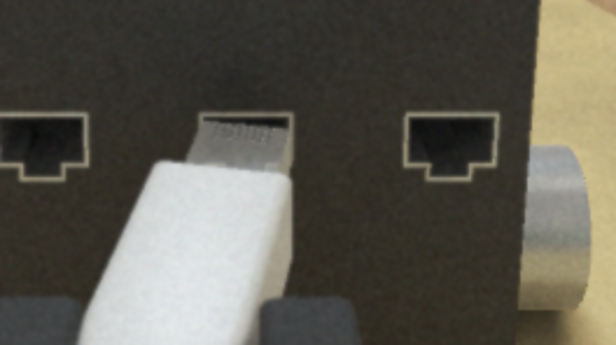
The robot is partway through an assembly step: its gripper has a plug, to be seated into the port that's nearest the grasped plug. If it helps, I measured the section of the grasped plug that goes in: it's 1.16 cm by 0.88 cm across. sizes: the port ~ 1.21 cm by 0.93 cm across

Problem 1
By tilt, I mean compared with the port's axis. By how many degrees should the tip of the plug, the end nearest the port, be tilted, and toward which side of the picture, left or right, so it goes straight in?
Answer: 13° to the left

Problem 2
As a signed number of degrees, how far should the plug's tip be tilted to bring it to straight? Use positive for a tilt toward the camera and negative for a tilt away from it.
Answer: -9°

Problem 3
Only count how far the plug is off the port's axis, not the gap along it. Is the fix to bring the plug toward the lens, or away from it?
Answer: Away from the lens, 3.0 mm.
